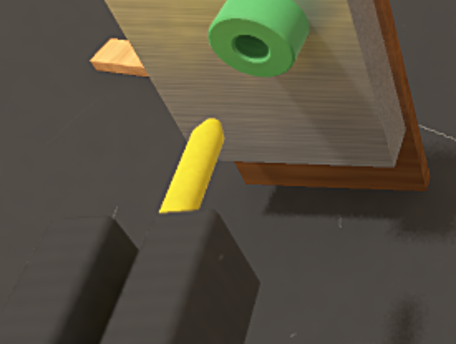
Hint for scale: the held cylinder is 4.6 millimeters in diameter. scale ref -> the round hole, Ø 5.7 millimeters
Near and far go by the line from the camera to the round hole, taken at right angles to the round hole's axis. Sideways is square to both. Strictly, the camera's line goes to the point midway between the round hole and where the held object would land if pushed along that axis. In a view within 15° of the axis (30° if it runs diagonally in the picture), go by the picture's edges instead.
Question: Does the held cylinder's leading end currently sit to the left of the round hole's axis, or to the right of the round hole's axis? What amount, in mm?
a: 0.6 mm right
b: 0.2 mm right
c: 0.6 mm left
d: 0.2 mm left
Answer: a
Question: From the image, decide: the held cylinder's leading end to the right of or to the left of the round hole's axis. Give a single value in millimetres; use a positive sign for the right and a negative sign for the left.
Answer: +0.6
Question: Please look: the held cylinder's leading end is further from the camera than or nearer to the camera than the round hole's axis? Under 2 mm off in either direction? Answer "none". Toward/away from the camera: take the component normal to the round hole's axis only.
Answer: none
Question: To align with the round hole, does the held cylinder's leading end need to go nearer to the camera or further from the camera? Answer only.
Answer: Nearer
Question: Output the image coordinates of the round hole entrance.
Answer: (251, 48)
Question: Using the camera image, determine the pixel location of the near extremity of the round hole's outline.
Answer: (256, 39)
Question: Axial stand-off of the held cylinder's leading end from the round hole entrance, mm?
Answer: 16.4 mm
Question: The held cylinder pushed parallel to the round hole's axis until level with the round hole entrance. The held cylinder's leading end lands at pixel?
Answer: (252, 53)
